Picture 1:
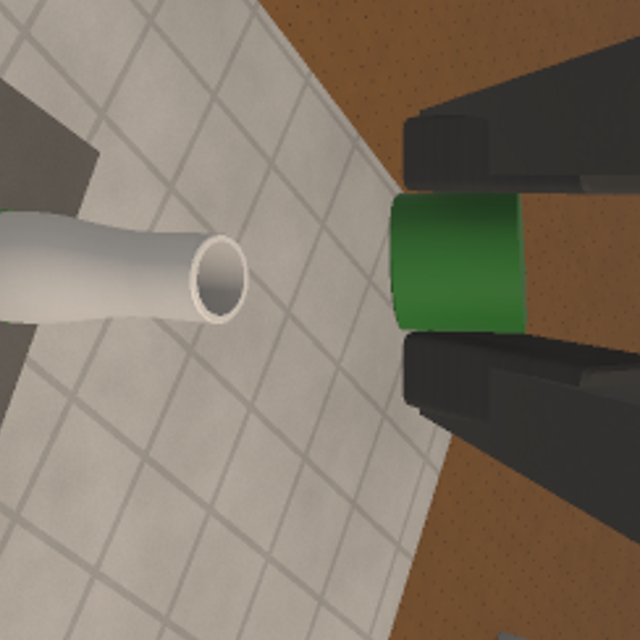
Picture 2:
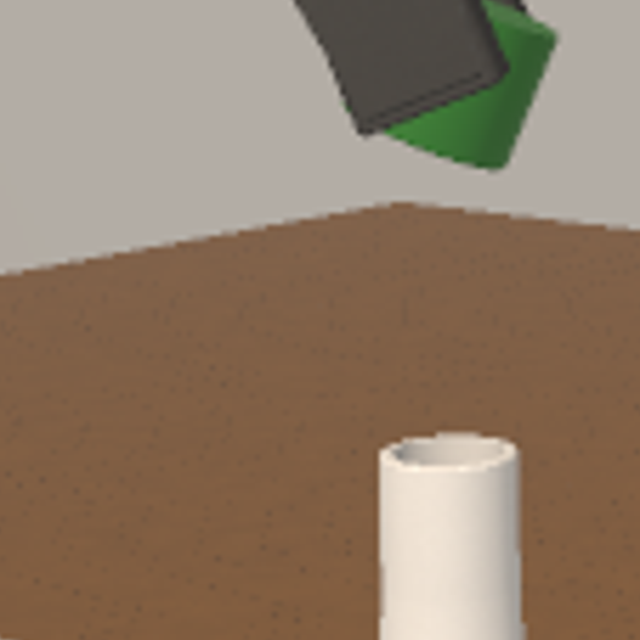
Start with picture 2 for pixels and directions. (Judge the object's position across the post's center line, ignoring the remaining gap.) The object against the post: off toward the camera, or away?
away

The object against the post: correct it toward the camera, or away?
toward the camera

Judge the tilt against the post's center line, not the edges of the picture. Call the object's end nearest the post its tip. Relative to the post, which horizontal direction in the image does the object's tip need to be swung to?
Right

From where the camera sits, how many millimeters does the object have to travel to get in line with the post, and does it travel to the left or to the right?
2 mm, to the right

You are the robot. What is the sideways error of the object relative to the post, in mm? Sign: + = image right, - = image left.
-2 mm
